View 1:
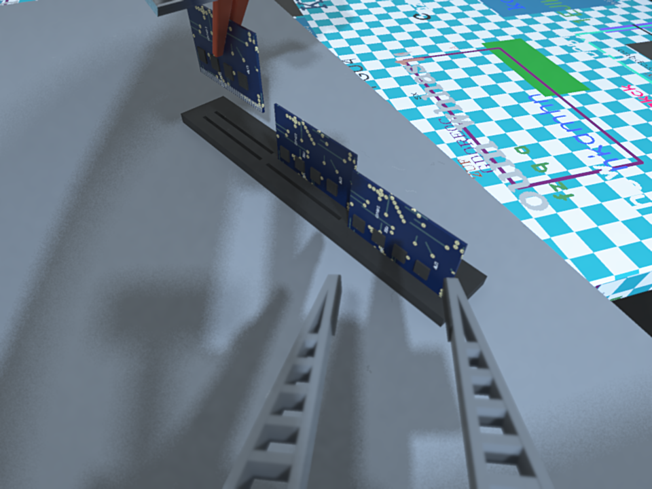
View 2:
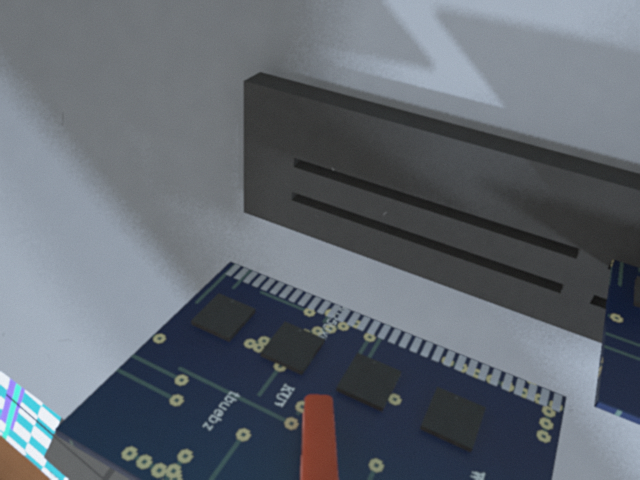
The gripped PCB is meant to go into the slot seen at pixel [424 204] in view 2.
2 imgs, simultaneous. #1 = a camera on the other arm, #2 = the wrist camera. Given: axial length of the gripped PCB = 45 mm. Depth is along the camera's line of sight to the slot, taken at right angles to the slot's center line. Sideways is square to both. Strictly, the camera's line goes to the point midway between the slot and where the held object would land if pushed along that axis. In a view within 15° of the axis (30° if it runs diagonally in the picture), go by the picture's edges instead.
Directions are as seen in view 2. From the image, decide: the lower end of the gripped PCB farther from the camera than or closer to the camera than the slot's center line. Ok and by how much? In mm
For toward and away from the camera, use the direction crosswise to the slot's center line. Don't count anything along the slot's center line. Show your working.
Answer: View 2: leading end at (381, 324), slot at (424, 204)
View 1: leading end at (231, 91), slot at (242, 131)
Let g be the gap along the axis, d the offset away from view 2's camera, and s the offset to the right in view 2
s ≈ 5.6 mm
In view 2 it looks 22.4 mm out along the axis: 0.54 g + 0.84 d - 0.03 s = 22.4
In view 1 it looks 24.4 mm out along the axis: 0.83 g - 0.15 d - 0.53 s = 24.4
Solving: g = 33.9 mm, d = 5.1 mm
So: 5.1 mm farther

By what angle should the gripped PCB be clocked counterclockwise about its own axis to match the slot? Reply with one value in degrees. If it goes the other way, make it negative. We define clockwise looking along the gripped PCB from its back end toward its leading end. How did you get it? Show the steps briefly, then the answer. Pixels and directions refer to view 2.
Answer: Across its leading end, its midline runs from (235, 265) to (557, 395)
Matched to the slot, that would run from (235, 265) to (557, 395)
So it's rolled about 0°
So: 0
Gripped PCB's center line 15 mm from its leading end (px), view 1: (227, 67)
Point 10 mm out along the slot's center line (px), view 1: (240, 118)
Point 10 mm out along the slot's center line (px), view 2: (409, 226)
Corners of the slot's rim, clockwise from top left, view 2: (295, 158), (579, 248), (575, 258), (294, 167)
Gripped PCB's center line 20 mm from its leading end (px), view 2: (334, 403)
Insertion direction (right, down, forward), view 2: [0.45, -0.51, 0.73]
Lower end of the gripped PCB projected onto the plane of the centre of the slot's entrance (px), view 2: (435, 233)
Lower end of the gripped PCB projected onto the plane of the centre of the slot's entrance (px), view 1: (238, 137)

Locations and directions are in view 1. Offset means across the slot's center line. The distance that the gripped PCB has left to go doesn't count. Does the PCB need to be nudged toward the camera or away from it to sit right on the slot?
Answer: Away from it

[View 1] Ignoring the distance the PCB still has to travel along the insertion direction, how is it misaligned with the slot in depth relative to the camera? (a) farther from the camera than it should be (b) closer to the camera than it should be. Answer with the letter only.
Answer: b
